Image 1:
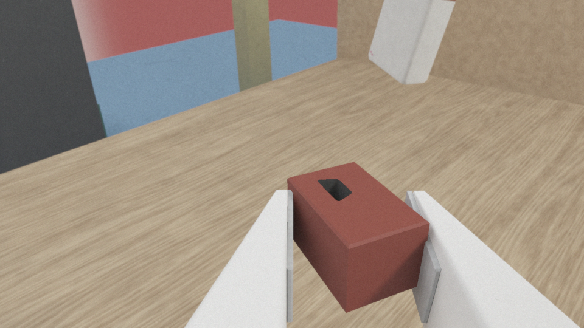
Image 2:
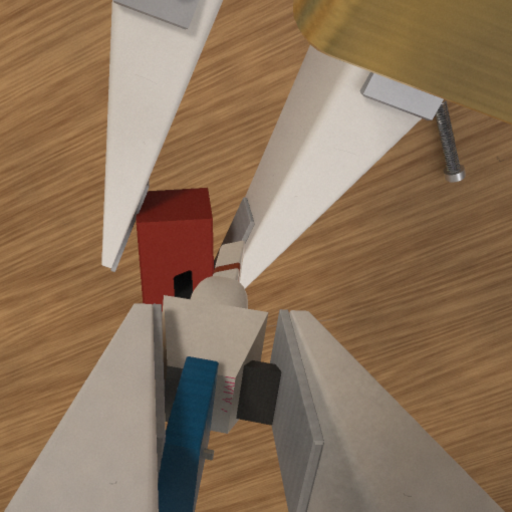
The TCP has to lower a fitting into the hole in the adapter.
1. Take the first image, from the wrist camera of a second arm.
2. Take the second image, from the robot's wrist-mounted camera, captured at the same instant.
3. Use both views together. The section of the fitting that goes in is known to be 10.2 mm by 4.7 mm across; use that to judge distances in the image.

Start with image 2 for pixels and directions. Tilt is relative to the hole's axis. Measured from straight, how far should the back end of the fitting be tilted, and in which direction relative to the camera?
7°, away from the camera

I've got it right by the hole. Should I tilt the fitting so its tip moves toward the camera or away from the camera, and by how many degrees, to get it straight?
Tip toward the camera, 7°

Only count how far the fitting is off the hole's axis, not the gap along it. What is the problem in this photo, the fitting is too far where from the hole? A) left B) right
B

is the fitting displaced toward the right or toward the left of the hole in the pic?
toward the right

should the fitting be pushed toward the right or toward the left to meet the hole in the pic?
toward the left

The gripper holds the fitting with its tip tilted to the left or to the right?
The tip is tilted to the right.

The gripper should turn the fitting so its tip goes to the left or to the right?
So the tip goes to the left.

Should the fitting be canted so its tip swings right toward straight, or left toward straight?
Left

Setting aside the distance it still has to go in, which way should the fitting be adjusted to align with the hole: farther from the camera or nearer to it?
Farther

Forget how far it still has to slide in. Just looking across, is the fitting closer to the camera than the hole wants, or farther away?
closer

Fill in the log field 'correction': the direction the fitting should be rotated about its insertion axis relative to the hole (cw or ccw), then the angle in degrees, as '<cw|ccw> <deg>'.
ccw 7
